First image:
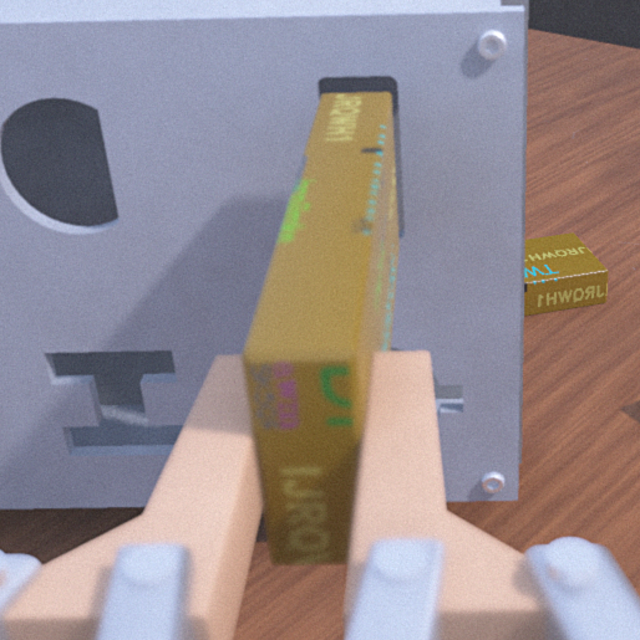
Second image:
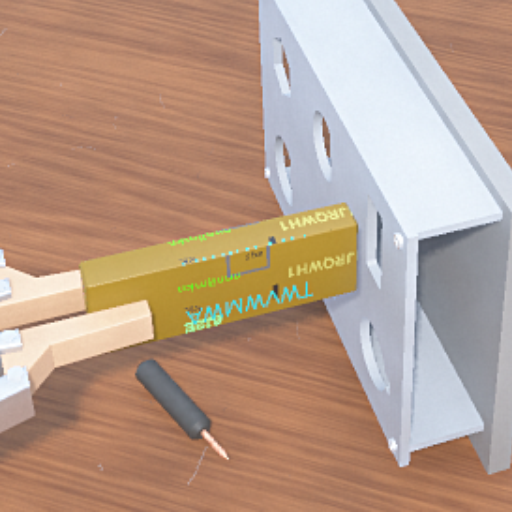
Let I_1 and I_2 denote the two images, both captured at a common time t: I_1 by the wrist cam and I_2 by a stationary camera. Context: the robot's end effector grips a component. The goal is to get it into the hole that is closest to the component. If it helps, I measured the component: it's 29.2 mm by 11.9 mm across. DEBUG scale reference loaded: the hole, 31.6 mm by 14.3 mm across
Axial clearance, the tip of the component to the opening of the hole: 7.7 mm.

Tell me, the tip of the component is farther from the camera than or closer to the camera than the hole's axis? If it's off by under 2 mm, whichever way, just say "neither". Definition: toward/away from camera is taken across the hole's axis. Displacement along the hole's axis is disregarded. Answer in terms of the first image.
neither
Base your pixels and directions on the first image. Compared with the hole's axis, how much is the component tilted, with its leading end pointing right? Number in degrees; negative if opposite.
0
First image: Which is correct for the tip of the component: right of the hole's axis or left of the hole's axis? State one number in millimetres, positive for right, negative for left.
0
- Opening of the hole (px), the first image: (362, 162)
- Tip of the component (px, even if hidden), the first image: (361, 172)
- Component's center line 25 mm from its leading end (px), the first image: (351, 233)
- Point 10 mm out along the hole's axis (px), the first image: (358, 183)
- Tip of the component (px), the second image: (352, 246)
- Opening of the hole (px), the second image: (374, 242)
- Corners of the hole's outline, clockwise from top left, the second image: (367, 192), (382, 219), (380, 291), (366, 263)
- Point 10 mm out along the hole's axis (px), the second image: (345, 249)
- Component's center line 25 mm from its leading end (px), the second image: (278, 264)
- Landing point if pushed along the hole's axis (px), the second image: (374, 241)
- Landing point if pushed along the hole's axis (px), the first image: (364, 156)
